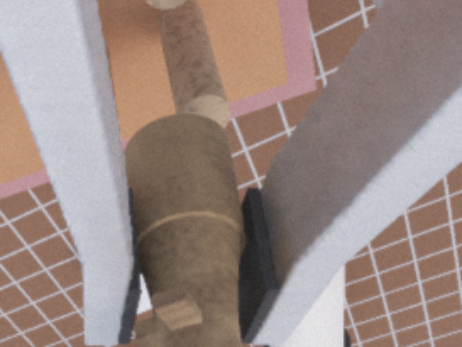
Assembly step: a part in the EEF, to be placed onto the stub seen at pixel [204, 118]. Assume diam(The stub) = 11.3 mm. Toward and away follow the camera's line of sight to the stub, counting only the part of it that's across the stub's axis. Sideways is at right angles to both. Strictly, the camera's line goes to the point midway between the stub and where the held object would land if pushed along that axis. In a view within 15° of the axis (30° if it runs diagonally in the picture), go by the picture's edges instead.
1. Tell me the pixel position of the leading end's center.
(175, 154)

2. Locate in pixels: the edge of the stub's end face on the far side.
(208, 139)

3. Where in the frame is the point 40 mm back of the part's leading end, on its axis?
(196, 319)

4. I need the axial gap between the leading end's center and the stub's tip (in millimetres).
17.1 mm

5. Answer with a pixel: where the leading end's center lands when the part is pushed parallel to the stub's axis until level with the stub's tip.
(165, 105)

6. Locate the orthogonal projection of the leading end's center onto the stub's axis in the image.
(216, 167)

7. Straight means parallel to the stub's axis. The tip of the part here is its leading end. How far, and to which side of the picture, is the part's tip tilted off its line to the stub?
3° to the right

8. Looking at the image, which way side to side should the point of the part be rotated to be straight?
Left

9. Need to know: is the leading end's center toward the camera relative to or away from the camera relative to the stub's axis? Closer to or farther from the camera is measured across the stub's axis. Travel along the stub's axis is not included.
toward

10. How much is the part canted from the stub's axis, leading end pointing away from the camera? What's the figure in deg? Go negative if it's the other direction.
-8
